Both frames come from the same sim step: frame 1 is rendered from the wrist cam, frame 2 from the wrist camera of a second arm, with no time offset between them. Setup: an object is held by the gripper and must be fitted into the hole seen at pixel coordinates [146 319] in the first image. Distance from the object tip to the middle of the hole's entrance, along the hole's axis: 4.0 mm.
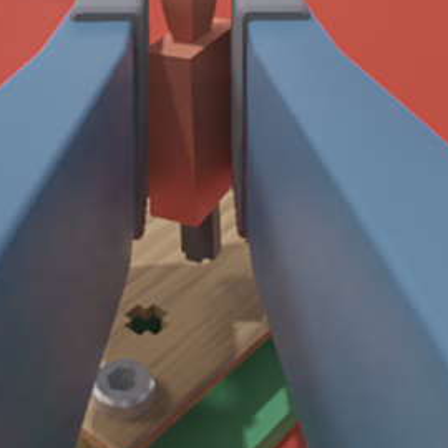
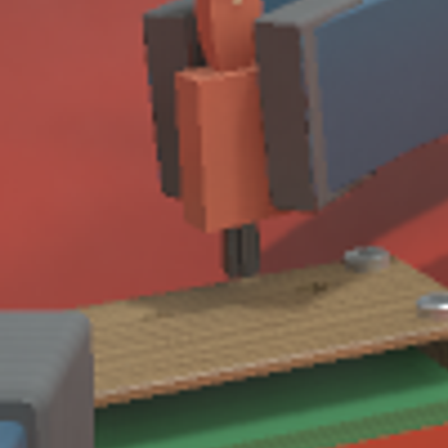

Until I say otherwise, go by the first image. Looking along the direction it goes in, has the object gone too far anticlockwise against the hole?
Yes
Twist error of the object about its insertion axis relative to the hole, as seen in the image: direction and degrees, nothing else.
counterclockwise 13°
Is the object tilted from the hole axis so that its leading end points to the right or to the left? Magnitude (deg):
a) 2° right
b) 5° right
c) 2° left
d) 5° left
b
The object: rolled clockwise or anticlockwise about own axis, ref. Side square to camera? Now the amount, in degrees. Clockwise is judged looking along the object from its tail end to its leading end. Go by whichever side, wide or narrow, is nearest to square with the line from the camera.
28° clockwise
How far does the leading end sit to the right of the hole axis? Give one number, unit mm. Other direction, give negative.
6.3
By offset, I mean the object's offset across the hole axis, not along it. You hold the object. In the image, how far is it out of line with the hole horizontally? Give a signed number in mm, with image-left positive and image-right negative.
-6.3 mm
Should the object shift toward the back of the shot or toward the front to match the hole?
Toward the front
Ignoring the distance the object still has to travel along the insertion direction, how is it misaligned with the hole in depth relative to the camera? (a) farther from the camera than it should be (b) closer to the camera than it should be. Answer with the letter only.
a
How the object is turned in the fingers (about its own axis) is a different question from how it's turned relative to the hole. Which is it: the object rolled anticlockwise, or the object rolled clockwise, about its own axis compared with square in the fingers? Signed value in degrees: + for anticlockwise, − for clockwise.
-27
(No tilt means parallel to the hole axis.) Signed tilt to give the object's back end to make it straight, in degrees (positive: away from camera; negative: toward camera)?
-3°
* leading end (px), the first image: [201, 252]
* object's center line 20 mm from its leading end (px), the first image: [195, 104]
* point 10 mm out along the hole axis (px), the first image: [150, 245]
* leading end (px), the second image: [241, 272]
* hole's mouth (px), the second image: [312, 287]
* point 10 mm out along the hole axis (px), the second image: [306, 218]
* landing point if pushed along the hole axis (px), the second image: [244, 300]
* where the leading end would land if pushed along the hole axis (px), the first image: [199, 279]
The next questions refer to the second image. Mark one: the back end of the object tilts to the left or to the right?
right
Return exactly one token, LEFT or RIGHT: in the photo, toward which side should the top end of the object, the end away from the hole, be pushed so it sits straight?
LEFT
